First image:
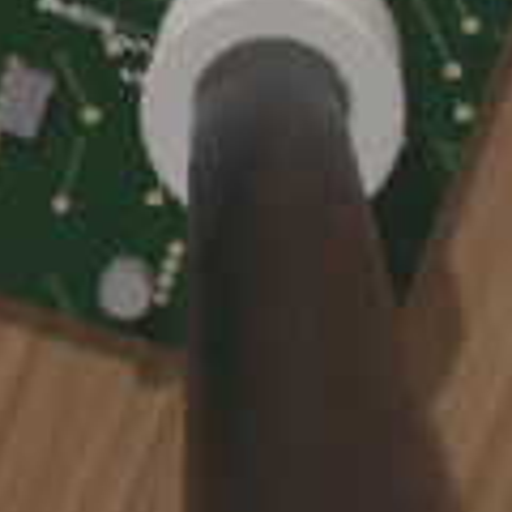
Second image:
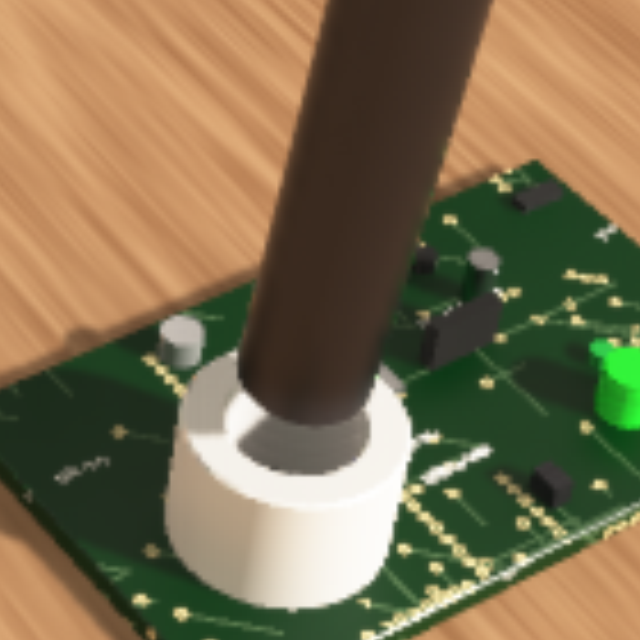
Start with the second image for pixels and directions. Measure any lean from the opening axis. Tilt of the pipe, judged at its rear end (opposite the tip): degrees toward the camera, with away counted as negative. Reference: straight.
6°

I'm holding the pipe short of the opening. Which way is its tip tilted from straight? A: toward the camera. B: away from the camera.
B

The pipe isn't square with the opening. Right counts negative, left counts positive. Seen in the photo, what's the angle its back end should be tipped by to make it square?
3°

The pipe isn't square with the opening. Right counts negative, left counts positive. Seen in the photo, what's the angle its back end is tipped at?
-3°

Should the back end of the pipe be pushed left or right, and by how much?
Left, 3°
